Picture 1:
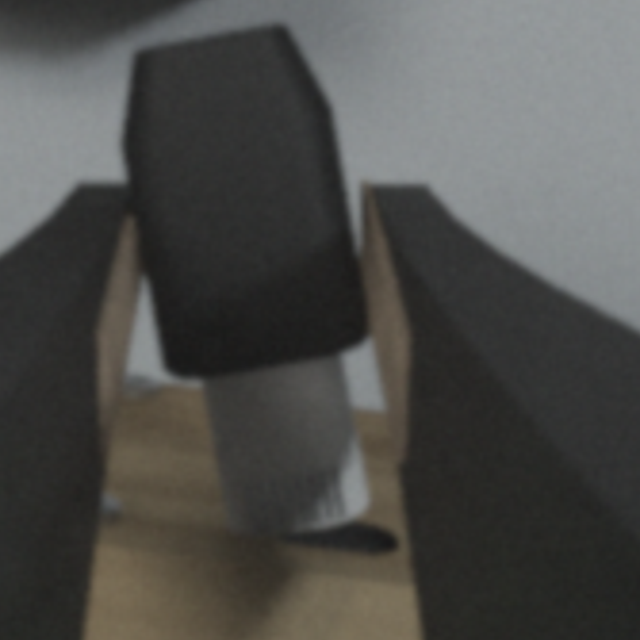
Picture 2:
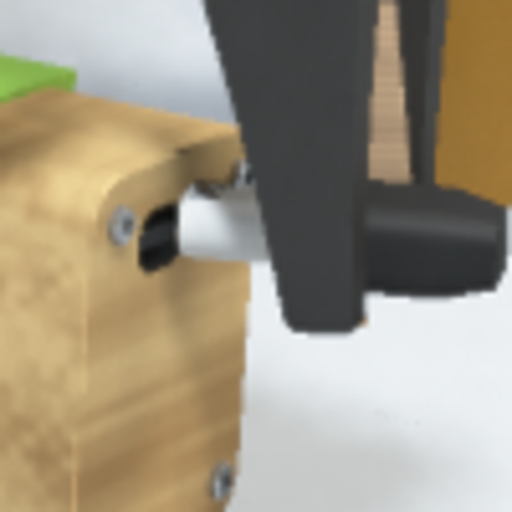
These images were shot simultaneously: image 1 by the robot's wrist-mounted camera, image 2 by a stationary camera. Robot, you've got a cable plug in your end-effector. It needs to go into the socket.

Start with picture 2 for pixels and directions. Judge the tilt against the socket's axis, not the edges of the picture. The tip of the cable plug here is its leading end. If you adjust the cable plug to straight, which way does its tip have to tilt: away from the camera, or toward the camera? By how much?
Away from the camera, 16.4 degrees
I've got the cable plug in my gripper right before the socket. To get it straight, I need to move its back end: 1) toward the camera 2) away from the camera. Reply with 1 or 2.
1
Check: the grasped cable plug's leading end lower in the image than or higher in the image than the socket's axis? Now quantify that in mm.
Higher, 2.5 mm
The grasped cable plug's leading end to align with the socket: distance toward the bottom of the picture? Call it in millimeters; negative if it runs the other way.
+2.5
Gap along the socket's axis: 1.6 mm
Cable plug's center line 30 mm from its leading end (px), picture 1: (221, 99)
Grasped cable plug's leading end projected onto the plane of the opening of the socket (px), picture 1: (296, 537)
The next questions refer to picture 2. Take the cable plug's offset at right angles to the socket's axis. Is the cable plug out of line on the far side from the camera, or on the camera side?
On the far side from the camera, 1.7 mm.
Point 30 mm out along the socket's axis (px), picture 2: (410, 292)
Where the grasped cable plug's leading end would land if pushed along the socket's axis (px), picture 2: (173, 216)
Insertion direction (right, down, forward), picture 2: [-0.83, -0.12, 0.54]
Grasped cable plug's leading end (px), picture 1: (299, 514)
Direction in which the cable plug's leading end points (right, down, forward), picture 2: [-0.96, -0.06, 0.27]
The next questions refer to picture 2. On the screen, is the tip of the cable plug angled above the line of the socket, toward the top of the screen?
No
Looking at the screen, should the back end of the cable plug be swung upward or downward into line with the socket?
downward
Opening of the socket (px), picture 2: (161, 237)
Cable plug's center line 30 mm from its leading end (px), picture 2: (461, 245)
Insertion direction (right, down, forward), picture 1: [-0.13, 0.99, 0.05]
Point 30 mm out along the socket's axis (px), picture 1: (383, 120)
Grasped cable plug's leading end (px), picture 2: (186, 218)
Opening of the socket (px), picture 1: (328, 532)
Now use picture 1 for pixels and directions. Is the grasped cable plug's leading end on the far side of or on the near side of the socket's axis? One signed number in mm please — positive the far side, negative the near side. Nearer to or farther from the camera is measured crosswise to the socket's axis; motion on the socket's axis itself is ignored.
-2.0
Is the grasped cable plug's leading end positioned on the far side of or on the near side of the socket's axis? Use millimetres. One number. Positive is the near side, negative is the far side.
+2.0
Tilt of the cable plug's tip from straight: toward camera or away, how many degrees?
Away, 2.9°
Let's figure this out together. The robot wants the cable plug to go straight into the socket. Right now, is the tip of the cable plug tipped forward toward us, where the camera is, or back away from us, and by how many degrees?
Back away from us, 2.9 degrees.
